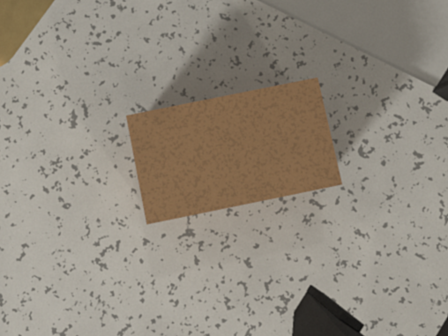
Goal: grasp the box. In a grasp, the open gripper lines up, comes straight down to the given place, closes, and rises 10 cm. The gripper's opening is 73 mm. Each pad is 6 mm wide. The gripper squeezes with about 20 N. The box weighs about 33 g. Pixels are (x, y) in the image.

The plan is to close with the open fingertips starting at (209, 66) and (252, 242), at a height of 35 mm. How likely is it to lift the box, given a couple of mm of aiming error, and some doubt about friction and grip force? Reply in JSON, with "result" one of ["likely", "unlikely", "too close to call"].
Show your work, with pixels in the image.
Way in: clear.
The fingers overlap it by 4 mm from their tips.
Width at the pads: 43 mm
Once gripped, the pads press on it head-on.
Weight: about 33 g
Center of mass: (230, 153), 2 mm horizontally from the middle of where it's gripped
The pads can hold that.
Answer: {"result": "likely"}
